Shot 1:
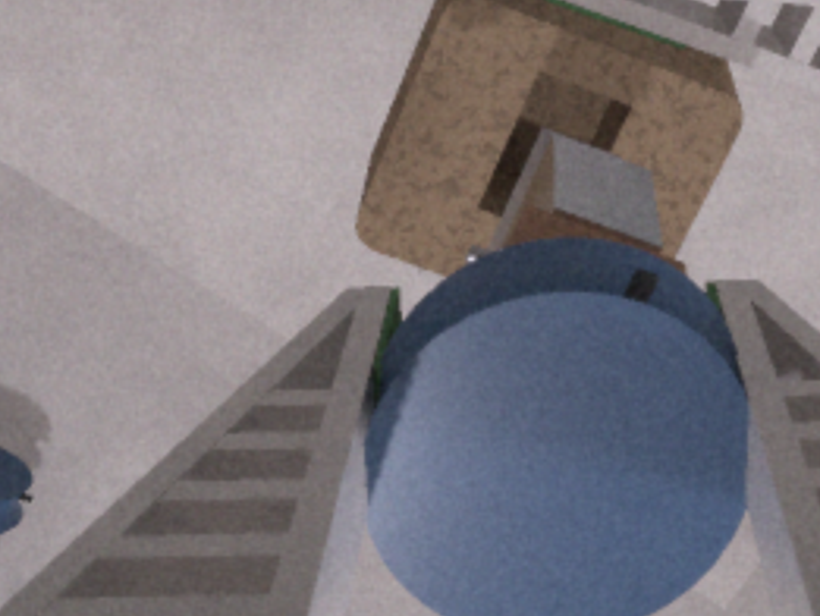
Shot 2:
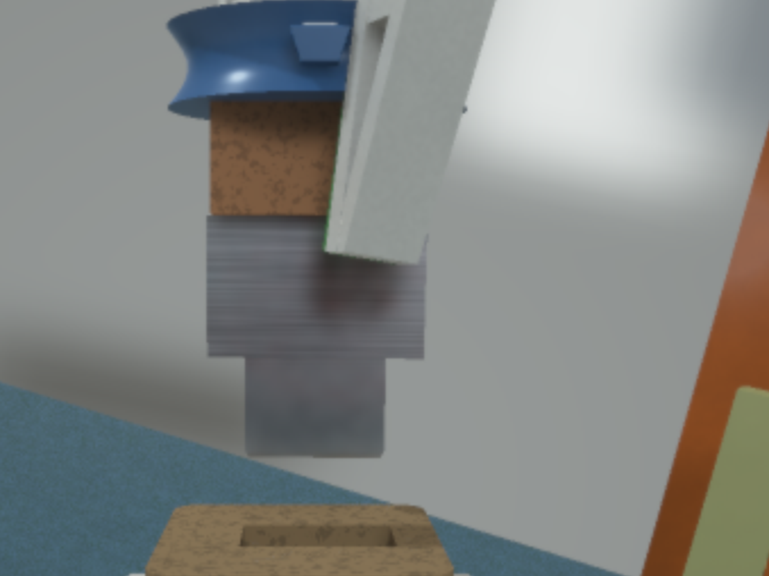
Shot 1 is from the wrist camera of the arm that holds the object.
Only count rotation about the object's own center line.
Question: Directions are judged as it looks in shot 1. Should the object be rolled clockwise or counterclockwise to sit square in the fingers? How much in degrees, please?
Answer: 24 degrees counterclockwise

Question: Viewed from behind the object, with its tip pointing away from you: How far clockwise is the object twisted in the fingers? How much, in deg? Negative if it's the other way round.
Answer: 24

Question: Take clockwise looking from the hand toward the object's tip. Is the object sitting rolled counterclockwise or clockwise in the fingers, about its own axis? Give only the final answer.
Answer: clockwise

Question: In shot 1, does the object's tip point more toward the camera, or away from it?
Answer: away

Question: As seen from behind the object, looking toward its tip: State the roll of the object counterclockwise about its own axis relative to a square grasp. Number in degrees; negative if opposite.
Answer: -24
